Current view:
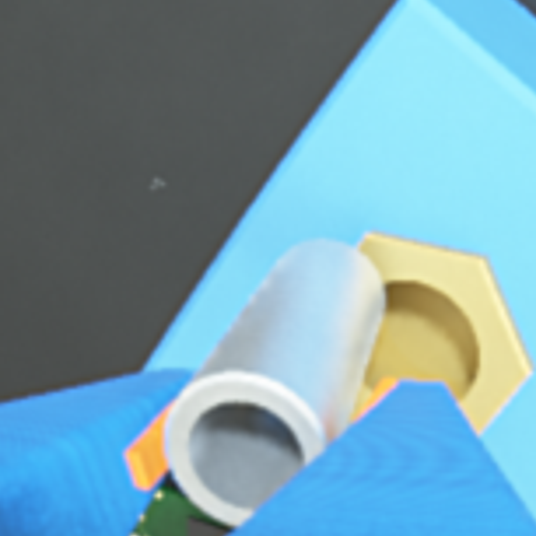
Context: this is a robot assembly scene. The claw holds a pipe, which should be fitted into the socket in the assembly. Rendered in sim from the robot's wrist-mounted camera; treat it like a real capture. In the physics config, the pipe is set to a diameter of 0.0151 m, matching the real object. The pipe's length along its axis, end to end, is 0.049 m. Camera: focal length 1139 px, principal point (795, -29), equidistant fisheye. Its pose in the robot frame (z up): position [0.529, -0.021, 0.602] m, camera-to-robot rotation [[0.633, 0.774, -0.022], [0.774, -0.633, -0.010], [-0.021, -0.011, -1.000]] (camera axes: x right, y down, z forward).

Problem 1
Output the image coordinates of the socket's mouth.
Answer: (412, 348)

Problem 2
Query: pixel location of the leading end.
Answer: (326, 296)

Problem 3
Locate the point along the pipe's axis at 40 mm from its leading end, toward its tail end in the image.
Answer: (264, 418)

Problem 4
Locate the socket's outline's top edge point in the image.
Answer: (408, 279)

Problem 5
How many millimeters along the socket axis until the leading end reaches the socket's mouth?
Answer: 4 mm

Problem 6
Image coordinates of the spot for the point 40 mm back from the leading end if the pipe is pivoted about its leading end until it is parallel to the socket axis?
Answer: (160, 401)

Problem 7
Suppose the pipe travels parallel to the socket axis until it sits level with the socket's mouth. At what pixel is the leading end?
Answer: (337, 289)

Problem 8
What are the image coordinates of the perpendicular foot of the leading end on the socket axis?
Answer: (402, 356)

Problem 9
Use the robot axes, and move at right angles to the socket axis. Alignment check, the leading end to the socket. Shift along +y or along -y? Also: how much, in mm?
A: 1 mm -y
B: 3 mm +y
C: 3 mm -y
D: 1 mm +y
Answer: B

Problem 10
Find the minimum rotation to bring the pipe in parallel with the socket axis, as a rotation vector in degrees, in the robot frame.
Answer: [11, -11, 0]

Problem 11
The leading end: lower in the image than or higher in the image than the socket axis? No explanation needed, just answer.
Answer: Higher

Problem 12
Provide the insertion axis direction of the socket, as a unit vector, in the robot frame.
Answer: [0.00, 0.00, -1.00]

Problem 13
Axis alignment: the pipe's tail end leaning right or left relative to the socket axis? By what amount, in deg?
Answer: Right, 15 degrees

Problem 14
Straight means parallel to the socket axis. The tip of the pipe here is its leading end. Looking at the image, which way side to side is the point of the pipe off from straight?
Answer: Left

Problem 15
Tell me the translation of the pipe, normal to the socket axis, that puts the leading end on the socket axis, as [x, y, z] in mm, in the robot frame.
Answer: [11.7, 3.3, 0.0]
